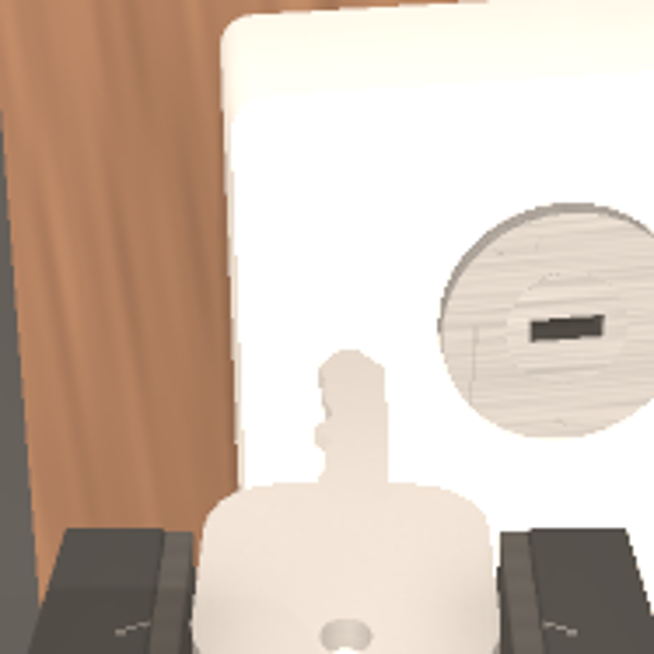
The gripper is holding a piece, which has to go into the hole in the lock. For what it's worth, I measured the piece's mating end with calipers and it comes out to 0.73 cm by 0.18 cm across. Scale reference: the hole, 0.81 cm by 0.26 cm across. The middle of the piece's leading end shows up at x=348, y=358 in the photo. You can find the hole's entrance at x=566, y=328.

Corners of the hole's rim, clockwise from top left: x=529, y=320, x=604, y=314, x=603, y=336, x=529, y=342
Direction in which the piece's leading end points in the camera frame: [0.01, -0.28, 0.96]
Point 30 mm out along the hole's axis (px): x=645, y=498
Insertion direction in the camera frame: [-0.12, -0.27, 0.96]
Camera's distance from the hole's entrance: 19.7 cm

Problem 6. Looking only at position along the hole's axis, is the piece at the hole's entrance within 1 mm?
No
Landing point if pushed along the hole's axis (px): x=336, y=302

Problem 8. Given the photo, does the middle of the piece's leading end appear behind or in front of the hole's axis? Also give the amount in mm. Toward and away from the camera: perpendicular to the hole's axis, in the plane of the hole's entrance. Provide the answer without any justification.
12.1 mm in front

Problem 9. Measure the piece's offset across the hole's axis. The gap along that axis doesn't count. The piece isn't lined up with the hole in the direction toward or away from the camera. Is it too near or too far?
Too near

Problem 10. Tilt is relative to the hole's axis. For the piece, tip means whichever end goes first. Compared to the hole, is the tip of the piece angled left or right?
Right.
